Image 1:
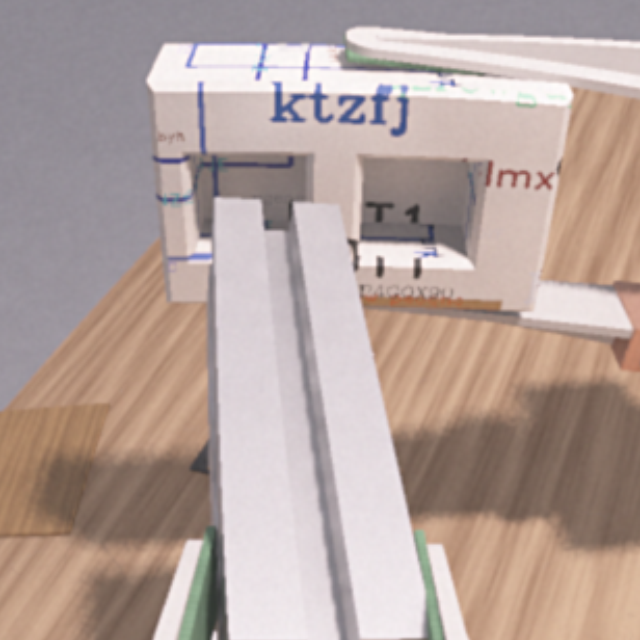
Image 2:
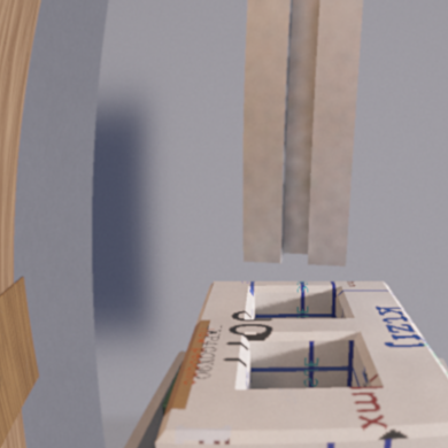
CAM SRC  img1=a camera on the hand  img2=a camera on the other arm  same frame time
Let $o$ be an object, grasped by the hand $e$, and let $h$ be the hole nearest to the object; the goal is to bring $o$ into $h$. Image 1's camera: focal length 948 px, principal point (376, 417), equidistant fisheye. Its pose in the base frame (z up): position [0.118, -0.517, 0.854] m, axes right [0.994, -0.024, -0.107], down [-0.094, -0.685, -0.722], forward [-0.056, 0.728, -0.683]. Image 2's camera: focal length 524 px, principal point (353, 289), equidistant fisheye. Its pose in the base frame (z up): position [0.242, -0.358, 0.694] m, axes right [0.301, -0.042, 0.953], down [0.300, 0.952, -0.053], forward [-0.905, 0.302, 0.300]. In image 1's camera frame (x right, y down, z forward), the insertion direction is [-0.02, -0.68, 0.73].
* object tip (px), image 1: (270, 253)
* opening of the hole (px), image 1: (248, 209)
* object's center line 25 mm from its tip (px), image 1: (276, 313)
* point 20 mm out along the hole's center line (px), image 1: (241, 250)
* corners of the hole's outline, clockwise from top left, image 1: (187, 158), (306, 159), (305, 258), (194, 256)
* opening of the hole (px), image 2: (297, 300)
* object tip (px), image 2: (298, 246)
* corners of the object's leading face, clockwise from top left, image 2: (258, 230), (345, 233), (345, 266), (243, 261)
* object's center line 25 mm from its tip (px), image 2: (300, 169)
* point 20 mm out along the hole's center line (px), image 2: (298, 243)
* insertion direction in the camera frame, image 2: [-0.04, 0.95, 0.30]
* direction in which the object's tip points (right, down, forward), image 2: [-0.06, 0.91, 0.41]
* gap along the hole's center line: 20.6 mm
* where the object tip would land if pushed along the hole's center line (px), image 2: (297, 308)
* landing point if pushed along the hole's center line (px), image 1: (275, 210)
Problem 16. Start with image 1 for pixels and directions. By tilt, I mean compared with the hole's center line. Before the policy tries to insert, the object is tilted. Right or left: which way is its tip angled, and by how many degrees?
Left, 6.8 degrees
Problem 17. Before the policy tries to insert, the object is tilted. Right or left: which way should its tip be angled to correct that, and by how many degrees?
Right, 6.8 degrees
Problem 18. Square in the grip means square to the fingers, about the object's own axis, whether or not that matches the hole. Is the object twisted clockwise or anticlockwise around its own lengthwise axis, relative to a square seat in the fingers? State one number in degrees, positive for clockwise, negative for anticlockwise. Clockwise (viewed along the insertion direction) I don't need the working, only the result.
6.8
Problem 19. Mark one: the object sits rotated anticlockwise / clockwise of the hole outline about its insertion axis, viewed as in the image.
clockwise
